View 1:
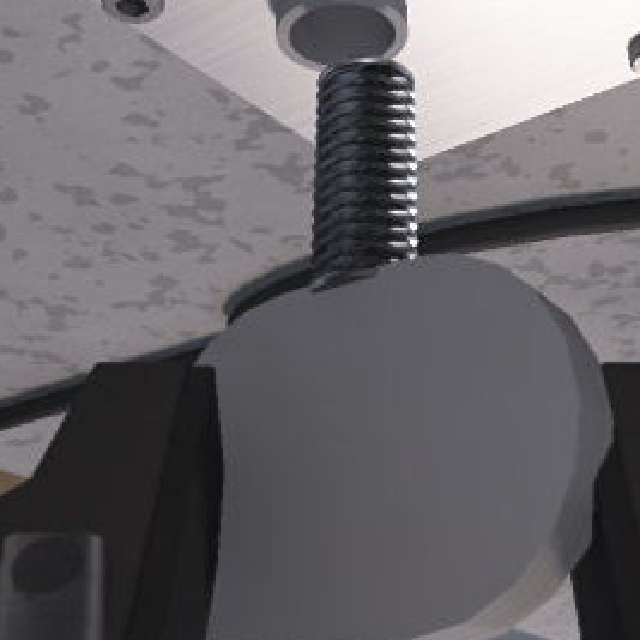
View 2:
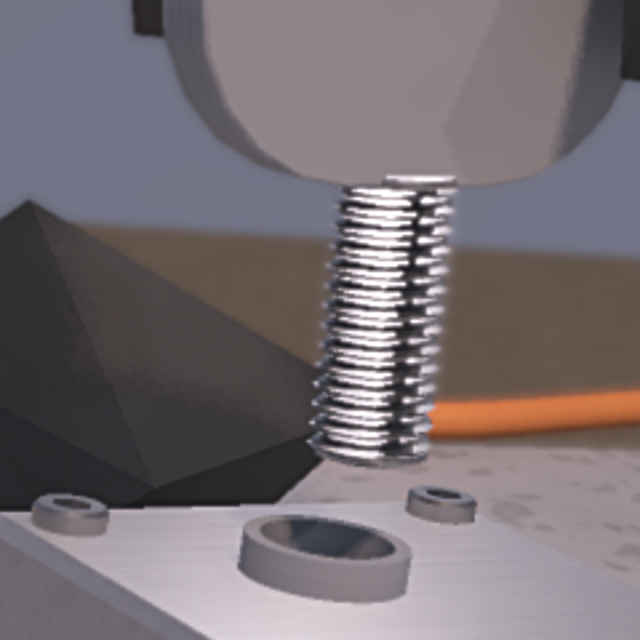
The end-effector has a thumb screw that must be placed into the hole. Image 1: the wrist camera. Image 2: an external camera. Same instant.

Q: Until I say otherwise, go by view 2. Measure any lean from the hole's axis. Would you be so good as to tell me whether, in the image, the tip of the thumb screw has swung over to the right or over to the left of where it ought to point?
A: It has swung 3° over to the right.

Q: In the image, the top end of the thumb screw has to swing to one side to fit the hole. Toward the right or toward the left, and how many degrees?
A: Toward the right, 3°

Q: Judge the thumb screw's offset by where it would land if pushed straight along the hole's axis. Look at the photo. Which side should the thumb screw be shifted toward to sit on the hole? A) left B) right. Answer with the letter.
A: A

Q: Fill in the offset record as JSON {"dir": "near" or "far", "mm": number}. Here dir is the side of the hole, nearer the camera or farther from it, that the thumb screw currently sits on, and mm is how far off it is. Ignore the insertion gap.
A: {"dir": "far", "mm": 2.0}

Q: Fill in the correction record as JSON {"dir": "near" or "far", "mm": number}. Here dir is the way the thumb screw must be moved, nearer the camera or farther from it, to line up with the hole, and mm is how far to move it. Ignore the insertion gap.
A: {"dir": "near", "mm": 2.0}
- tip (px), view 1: (366, 81)
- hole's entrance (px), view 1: (342, 36)
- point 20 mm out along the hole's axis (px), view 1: (348, 207)
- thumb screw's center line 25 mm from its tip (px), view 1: (363, 317)
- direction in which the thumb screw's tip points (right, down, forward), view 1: [0.00, -0.85, 0.52]
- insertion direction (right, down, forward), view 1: [-0.05, -0.85, 0.52]
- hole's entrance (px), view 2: (327, 539)
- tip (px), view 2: (368, 454)
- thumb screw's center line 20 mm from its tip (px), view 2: (393, 209)
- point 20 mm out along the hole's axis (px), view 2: (364, 296)
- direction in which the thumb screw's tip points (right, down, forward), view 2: [-0.10, 0.97, 0.21]
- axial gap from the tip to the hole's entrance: 6.9 mm
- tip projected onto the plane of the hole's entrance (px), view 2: (355, 537)
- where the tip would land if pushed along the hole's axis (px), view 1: (364, 24)
